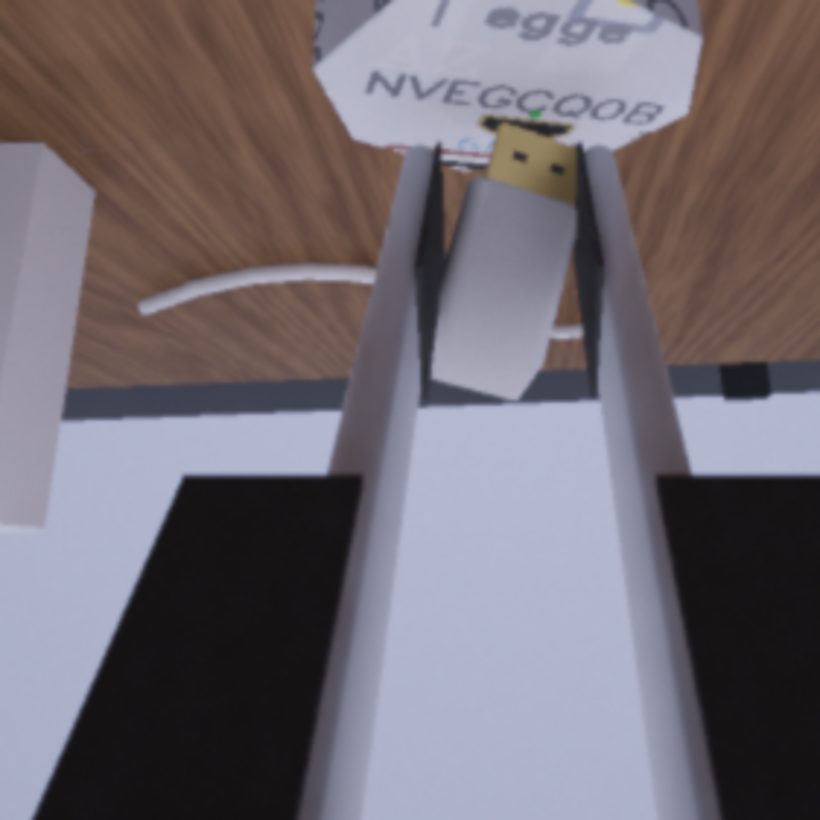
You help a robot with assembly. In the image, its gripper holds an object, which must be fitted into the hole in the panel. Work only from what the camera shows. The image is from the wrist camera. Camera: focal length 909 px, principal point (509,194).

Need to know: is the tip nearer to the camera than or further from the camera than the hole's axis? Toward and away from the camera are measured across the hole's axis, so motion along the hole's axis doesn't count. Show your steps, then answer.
Tip at (541,138), hole at (524,127)
Gap along the axis ≈ 4.4 mm
Pushed straight in, it lands at (540,113)
Its miss has a component of 13.6 px nearer to the camera
Scale that way ≈ 2.87 px/mm
Offset = 13.6 / 2.87 = 4.7 mm
=> nearer
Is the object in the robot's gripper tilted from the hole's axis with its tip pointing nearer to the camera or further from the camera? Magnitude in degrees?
12 degrees nearer
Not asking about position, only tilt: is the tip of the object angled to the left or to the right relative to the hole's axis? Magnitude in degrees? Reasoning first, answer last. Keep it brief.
Tip at (541,138)
30 mm back along its center line: (489,328)
If it were straight, that would be at (551,329)
The difference has a component of 63.5 px to the left
At about 6.89 px/mm, that's 63.5 / 6.89 = 9.2 mm
Its back end leans asin(9.2 / 30) = 18° that way, so its tip points to the right
=> 18 degrees right
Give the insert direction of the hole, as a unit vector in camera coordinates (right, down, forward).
[-0.04, -0.92, 0.38]
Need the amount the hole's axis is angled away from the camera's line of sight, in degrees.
64
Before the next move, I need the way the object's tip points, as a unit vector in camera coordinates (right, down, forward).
[0.26, -0.95, 0.16]
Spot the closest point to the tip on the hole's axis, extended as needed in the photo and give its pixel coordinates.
(526,152)
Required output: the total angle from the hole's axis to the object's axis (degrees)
21
